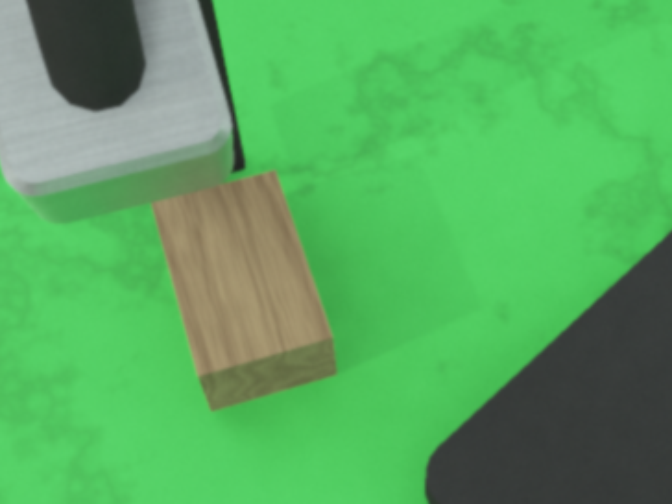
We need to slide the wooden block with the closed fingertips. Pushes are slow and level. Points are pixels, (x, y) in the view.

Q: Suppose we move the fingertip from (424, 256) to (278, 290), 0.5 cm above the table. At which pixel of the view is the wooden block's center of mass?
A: (243, 288)

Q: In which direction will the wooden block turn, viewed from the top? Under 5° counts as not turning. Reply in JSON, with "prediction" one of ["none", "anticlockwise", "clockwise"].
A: {"prediction": "none"}
